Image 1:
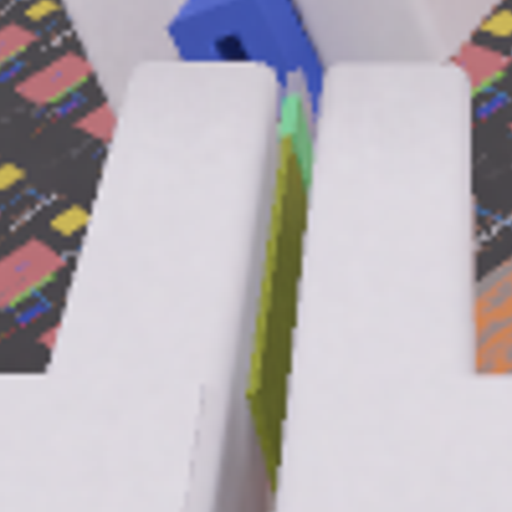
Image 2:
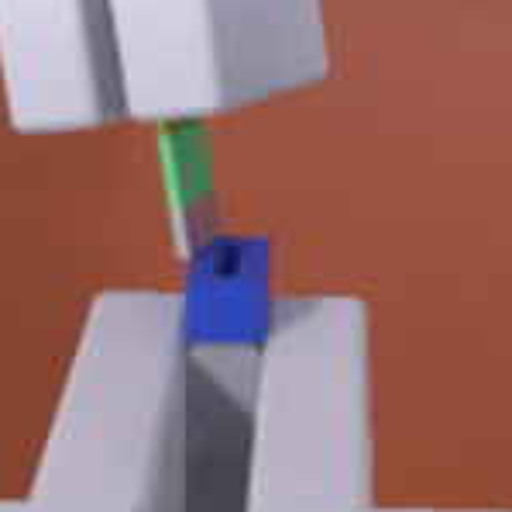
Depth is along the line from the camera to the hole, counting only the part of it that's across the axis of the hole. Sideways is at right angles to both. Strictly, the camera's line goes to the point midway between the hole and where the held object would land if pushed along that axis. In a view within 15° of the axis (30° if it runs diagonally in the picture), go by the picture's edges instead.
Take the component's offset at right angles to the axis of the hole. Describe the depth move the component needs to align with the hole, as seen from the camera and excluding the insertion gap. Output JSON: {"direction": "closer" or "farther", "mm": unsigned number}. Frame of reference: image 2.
{"direction": "closer", "mm": 2.9}

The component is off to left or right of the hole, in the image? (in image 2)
Left

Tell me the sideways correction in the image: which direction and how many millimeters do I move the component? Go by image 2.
Right, 2.4 mm

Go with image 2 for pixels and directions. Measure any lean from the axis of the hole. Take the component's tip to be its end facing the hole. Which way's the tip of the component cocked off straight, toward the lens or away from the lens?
Toward

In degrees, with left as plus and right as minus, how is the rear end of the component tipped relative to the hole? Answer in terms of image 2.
+9°
